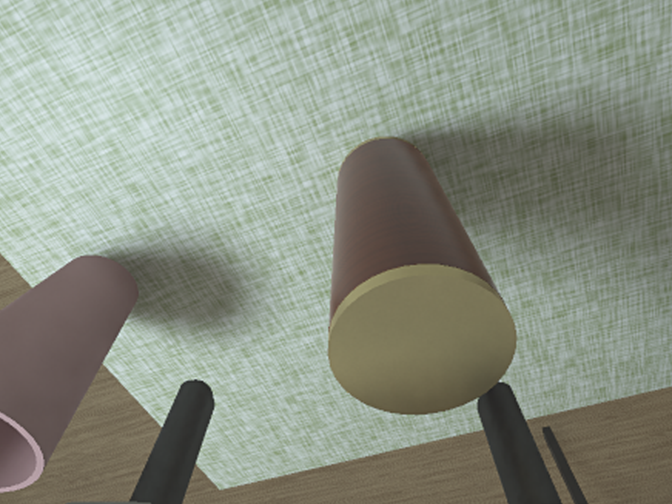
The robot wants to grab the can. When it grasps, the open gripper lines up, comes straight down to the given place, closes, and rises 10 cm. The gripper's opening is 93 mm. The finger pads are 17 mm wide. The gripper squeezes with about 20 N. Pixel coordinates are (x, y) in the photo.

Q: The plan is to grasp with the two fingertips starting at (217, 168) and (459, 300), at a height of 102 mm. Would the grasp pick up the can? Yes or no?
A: No
